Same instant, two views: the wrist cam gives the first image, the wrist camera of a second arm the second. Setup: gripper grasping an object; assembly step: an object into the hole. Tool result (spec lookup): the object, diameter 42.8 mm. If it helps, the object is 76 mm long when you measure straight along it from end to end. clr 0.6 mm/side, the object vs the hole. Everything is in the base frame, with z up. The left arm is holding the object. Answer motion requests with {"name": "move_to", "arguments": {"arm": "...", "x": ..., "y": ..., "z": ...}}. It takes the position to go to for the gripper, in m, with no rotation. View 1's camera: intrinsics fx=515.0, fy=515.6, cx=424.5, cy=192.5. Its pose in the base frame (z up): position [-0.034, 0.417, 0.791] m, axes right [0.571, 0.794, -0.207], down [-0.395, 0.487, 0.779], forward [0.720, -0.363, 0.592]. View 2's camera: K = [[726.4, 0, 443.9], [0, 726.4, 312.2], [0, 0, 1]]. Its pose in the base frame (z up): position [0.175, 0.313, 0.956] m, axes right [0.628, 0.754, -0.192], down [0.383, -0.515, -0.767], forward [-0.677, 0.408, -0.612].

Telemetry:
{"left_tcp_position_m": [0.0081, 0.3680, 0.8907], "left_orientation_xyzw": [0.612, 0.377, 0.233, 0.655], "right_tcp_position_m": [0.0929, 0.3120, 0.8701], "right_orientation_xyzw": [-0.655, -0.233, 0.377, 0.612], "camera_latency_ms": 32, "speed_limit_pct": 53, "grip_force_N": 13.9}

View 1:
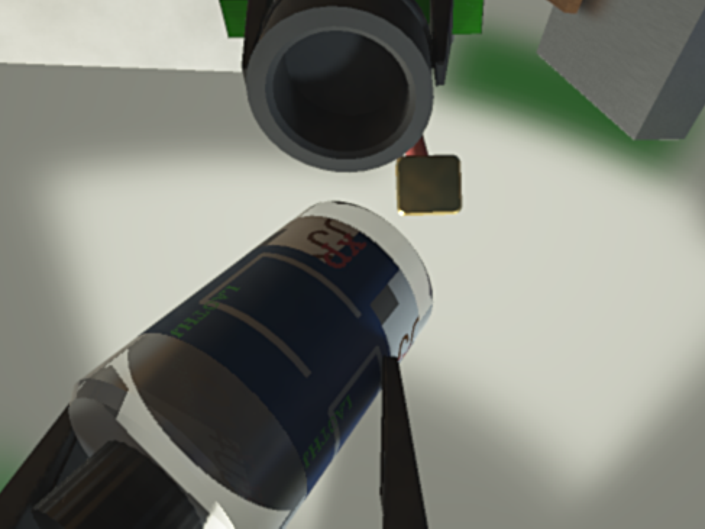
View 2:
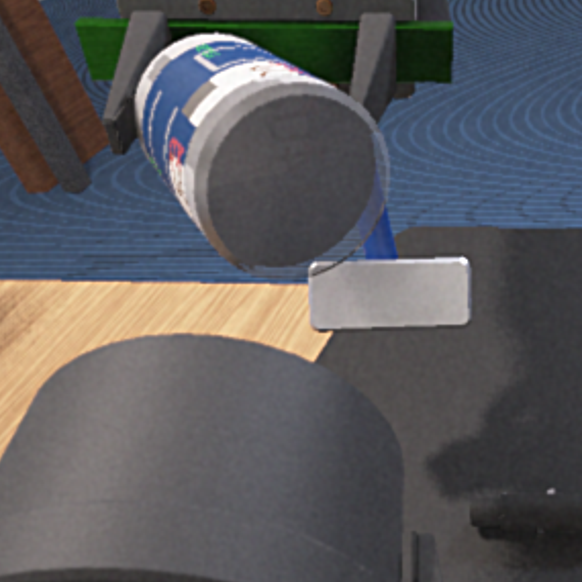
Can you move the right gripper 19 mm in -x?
{"name": "move_to", "arguments": {"arm": "right", "x": 0.0739, "y": 0.3120, "z": 0.8701}}

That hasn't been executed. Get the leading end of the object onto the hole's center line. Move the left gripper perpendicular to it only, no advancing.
{"name": "move_to", "arguments": {"arm": "left", "x": 0.0004, "y": 0.3592, "z": 0.8743}}

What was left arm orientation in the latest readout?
[0.612, 0.377, 0.233, 0.655]
